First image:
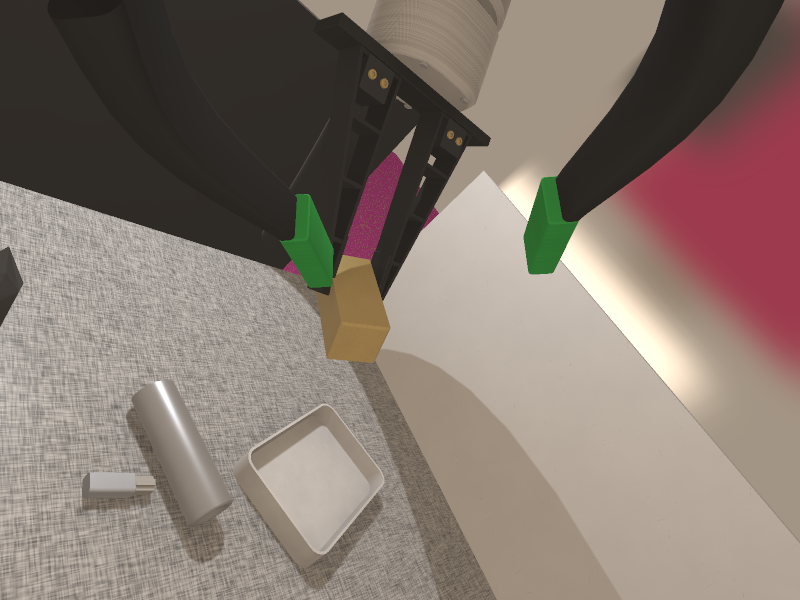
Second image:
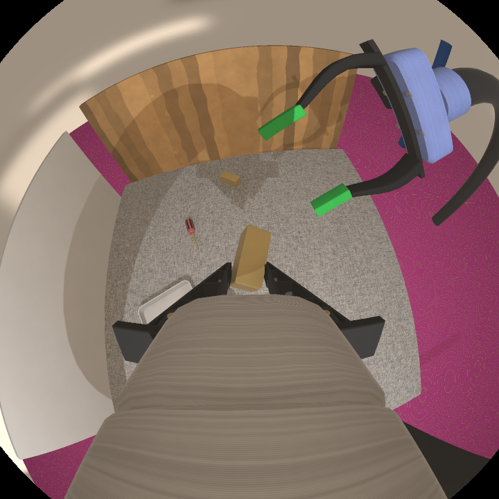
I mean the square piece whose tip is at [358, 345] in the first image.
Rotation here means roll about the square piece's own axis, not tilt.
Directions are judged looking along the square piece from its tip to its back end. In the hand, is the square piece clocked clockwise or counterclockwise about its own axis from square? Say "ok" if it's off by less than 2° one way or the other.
counterclockwise
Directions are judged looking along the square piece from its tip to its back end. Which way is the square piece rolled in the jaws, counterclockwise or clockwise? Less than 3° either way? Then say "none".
counterclockwise
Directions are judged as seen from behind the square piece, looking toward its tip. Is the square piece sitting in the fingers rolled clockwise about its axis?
yes
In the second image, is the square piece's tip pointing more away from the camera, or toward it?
away
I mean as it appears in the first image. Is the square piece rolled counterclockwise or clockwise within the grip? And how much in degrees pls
counterclockwise, 19.3°
